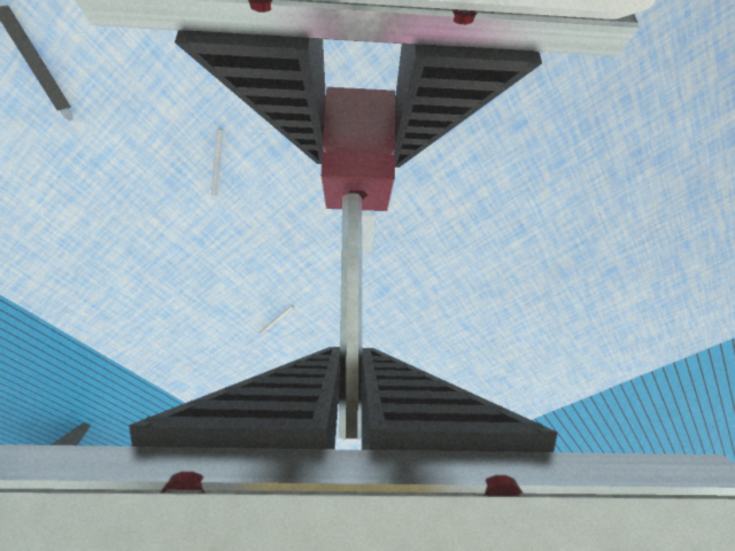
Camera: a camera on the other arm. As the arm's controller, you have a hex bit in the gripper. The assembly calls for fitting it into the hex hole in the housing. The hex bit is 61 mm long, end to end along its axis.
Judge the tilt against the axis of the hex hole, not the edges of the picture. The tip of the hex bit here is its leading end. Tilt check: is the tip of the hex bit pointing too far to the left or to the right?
left
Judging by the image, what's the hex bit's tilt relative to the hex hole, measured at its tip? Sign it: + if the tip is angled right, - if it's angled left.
-1.6°
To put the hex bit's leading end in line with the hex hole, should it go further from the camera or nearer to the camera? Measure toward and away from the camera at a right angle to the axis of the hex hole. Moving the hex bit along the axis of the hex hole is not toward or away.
further
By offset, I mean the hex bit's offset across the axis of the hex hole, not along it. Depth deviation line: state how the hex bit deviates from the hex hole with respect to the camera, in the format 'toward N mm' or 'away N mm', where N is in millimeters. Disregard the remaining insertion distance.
toward 2.3 mm
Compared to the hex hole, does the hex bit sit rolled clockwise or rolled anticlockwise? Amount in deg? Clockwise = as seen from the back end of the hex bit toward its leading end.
clockwise, 7.7°
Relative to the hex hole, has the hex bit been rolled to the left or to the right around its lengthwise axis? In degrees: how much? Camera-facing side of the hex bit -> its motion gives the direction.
right, 7.7°
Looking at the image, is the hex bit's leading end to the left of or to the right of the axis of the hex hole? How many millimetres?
left, 1.4 mm
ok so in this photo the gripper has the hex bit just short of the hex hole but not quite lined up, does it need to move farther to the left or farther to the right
farther to the right
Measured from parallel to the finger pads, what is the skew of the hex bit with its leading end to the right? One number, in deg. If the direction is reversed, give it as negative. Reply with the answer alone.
-1.6
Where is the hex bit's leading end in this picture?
(352, 196)
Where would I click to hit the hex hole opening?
(357, 196)
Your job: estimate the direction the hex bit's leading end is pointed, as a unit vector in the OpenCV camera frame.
[-0.01, -0.96, 0.27]
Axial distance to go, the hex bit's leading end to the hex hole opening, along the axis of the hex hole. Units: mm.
1.5 mm
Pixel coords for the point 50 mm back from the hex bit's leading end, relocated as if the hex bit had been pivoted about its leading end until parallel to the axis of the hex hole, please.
(345, 386)
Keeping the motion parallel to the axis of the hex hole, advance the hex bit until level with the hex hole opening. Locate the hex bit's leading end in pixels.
(352, 191)
